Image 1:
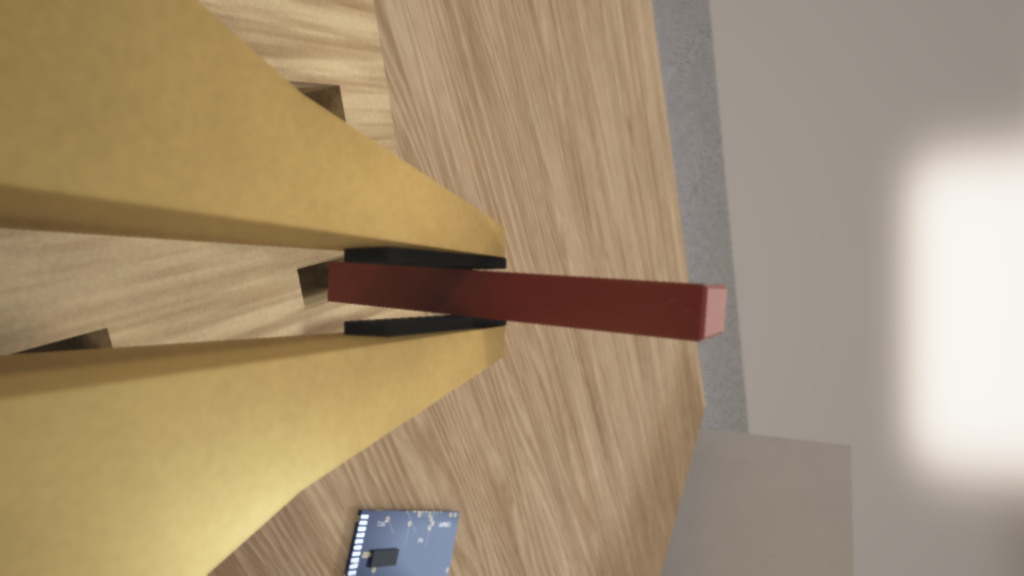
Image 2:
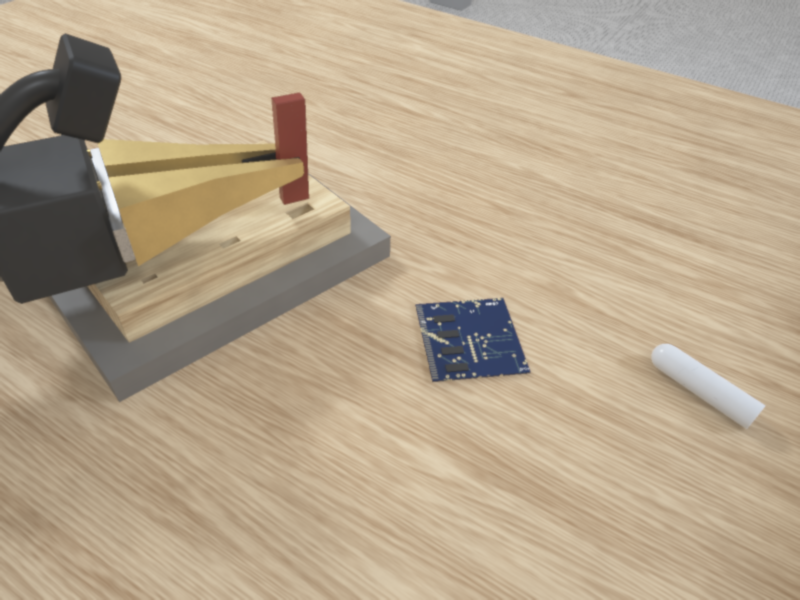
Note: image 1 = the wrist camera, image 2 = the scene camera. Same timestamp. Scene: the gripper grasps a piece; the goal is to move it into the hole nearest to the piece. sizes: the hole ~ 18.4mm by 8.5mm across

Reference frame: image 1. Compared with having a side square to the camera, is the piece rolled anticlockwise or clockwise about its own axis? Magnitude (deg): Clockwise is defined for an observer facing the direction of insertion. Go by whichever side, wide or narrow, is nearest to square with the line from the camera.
3° anticlockwise
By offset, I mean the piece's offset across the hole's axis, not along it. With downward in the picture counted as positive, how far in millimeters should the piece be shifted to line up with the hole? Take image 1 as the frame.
-0.8 mm
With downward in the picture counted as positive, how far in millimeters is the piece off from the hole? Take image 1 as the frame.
+0.8 mm
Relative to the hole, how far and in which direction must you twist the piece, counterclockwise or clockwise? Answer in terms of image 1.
Twist it 14° counterclockwise.
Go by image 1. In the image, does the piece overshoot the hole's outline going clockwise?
Yes.
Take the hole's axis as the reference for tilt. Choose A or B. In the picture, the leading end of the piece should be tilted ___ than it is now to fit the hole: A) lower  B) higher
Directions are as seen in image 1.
A
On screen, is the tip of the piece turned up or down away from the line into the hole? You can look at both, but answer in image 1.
up
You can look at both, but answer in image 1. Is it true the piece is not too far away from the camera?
Yes
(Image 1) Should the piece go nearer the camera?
No
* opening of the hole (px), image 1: (333, 278)
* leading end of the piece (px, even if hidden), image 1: (358, 281)
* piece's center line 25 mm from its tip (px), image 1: (451, 289)
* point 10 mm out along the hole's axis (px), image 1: (365, 278)
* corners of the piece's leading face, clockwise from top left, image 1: (329, 264), (385, 267), (383, 297), (327, 298)
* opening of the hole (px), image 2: (300, 210)
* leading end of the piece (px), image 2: (294, 199)
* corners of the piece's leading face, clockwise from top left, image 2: (280, 198), (304, 193), (308, 199), (284, 205)
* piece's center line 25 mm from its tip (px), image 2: (292, 168)
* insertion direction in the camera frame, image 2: [-0.04, 0.71, 0.71]
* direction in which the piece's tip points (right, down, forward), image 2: [-0.08, 0.66, 0.74]
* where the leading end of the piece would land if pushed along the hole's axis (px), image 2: (295, 212)
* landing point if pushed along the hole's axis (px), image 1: (321, 282)
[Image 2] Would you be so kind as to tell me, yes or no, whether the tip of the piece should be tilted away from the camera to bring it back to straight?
No
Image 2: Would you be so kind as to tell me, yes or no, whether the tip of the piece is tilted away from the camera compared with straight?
Yes
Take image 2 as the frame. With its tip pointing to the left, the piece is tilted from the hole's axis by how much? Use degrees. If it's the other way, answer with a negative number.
2
